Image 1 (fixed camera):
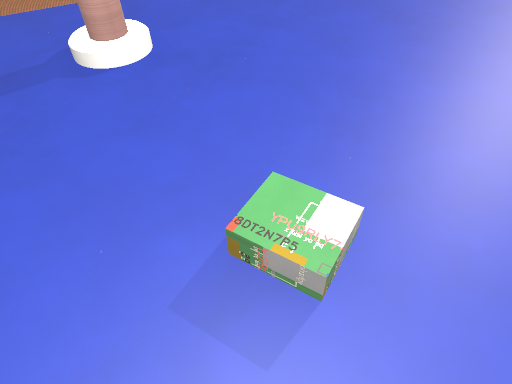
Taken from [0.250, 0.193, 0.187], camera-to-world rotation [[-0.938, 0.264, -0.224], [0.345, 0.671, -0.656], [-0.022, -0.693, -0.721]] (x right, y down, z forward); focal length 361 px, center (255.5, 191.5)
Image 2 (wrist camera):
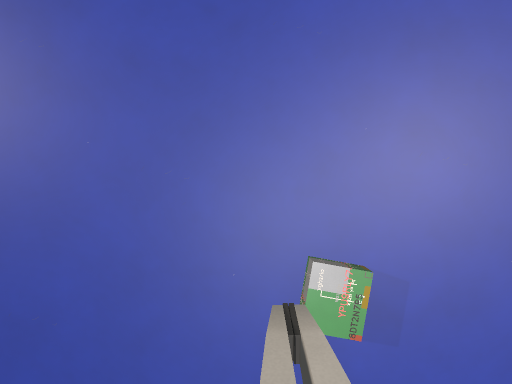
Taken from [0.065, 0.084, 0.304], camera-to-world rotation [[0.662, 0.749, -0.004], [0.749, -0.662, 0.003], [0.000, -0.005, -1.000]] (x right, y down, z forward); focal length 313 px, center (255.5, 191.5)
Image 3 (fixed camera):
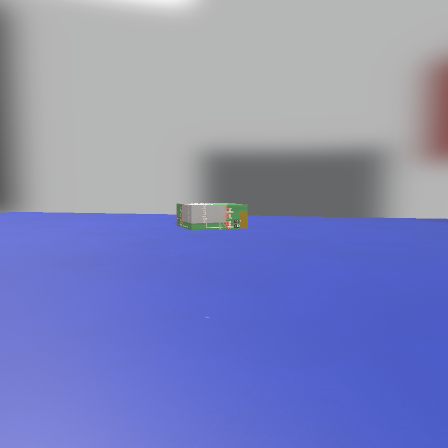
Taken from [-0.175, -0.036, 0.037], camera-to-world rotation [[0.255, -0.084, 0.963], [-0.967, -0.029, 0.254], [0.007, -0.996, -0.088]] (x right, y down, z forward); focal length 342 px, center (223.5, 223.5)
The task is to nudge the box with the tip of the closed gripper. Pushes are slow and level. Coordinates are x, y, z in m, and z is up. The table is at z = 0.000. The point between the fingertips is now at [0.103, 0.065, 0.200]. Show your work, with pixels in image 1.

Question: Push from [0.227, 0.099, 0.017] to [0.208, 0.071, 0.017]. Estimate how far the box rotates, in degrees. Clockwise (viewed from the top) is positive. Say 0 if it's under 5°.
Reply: Center of mass: [295, 231]
Path: [242, 283] to [258, 233]
Looking along the push, its line passes 0.020 m left of the center of mass.
Pushing on the left turns it clockwise.
Answer: 18
